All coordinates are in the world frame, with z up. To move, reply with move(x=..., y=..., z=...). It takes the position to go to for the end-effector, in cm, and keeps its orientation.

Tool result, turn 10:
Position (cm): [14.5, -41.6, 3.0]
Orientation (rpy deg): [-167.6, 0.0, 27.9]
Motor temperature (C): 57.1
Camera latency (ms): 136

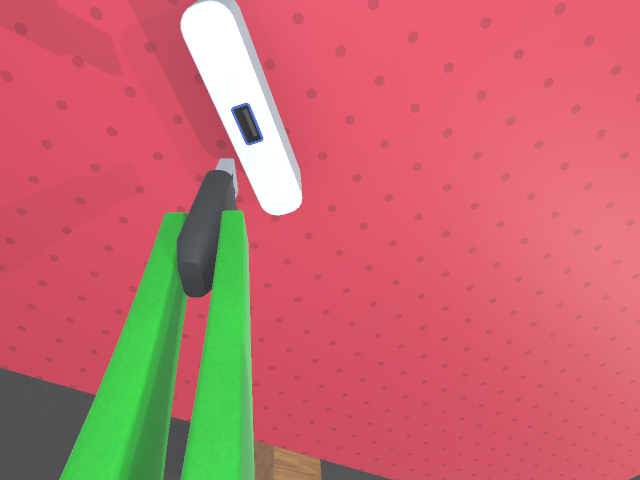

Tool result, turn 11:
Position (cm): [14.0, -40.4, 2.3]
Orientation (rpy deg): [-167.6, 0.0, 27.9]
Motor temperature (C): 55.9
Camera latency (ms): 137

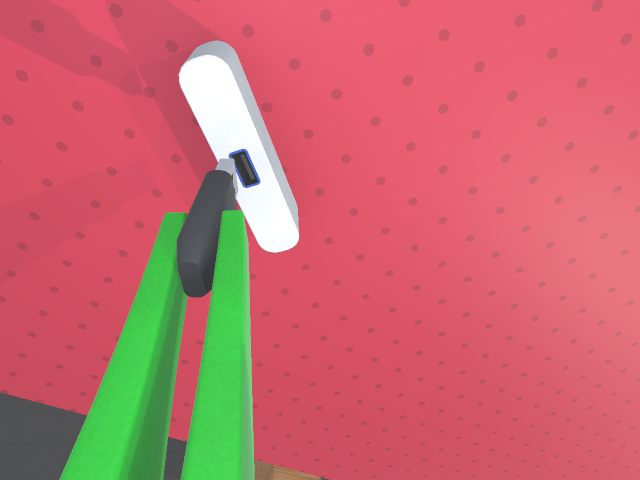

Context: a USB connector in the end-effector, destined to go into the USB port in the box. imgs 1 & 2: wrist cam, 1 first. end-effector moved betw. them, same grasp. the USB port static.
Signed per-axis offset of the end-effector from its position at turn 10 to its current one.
[-0.5, 1.2, -0.7]

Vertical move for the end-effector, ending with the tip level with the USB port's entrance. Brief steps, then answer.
Now at [14.0, -40.4, 2.3]
Move by [0.0, 0.0, -0.8]
x: 14.0 + 0.0 = 14.0
y: -40.4 + 0.0 = -40.4
z: 2.3 - 0.8 = 1.5
Answer: move(x=14.0, y=-40.4, z=1.5)
